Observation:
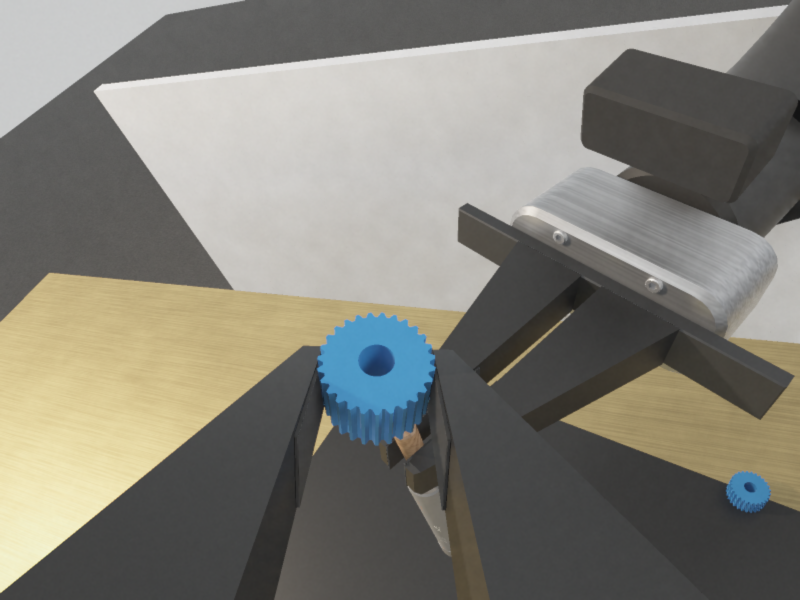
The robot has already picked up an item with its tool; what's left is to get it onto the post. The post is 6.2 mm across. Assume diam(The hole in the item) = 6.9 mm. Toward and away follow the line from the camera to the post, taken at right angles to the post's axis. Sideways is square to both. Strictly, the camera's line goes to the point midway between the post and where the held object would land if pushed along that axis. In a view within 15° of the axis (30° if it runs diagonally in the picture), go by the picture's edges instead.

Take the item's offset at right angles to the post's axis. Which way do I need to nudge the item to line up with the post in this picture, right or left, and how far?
Right, 2.3 mm

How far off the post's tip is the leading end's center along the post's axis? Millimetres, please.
22.4 mm

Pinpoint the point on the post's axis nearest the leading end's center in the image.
[383, 384]

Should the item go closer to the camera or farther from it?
Farther

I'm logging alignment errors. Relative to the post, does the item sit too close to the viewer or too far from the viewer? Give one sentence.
It sits too close to the viewer.

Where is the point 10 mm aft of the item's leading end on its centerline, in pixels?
[376, 370]

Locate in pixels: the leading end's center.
[376, 394]

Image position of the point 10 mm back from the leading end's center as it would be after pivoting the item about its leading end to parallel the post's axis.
[364, 370]

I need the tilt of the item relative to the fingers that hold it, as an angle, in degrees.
54 deg

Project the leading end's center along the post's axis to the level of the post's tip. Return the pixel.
[397, 436]

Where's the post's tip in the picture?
[403, 427]

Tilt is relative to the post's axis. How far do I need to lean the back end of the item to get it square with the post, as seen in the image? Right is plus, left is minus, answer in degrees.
-12°

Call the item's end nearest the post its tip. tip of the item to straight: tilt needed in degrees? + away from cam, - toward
-6°

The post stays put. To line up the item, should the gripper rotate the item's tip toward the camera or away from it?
Rotate the tip 6° toward the camera.

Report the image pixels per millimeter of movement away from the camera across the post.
3.8

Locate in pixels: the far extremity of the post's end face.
[399, 418]

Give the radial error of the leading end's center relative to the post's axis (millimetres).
2.7 mm
